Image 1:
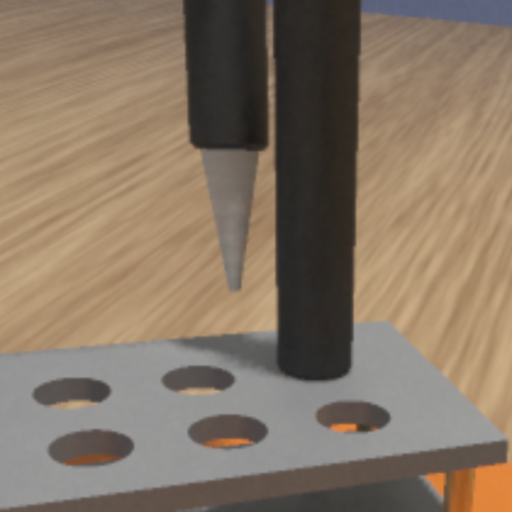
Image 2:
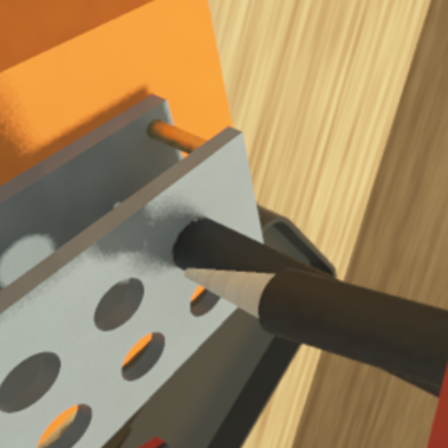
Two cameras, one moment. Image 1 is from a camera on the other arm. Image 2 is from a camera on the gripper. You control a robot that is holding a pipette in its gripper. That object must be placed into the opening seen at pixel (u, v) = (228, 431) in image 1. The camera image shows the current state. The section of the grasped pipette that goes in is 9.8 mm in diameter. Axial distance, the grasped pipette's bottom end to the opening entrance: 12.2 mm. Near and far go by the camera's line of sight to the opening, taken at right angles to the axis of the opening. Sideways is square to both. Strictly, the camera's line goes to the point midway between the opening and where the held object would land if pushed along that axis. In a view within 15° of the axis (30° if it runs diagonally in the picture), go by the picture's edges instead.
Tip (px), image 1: [234, 290]
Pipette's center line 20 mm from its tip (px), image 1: [230, 170]
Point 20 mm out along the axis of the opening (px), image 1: [223, 309]
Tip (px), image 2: [187, 272]
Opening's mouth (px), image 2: [144, 356]
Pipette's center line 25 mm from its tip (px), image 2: [284, 301]
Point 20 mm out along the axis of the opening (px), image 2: [211, 393]
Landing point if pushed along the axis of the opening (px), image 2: [143, 250]
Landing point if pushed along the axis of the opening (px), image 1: [236, 355]
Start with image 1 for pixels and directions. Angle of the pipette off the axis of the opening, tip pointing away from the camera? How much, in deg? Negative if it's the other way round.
-12
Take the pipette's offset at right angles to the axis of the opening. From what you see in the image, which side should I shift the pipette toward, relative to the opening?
The left
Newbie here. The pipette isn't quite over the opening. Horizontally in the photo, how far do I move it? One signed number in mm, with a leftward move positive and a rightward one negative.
+1.8 mm
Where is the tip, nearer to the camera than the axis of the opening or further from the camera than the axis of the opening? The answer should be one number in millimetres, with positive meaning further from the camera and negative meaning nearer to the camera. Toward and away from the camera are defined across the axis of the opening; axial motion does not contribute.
+30.6
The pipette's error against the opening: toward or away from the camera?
Away
